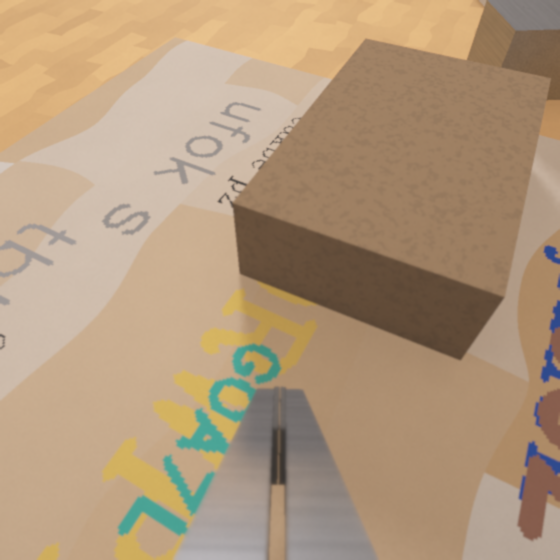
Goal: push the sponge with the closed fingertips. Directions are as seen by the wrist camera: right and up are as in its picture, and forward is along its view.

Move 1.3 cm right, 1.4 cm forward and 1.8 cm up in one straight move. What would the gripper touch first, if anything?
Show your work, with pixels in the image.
Path of the gripper's tip: (279, 411) to (332, 324)
Height above the table: 1.4 cm to 1.4 cm
Nothing is in the way.
Answer: Nothing
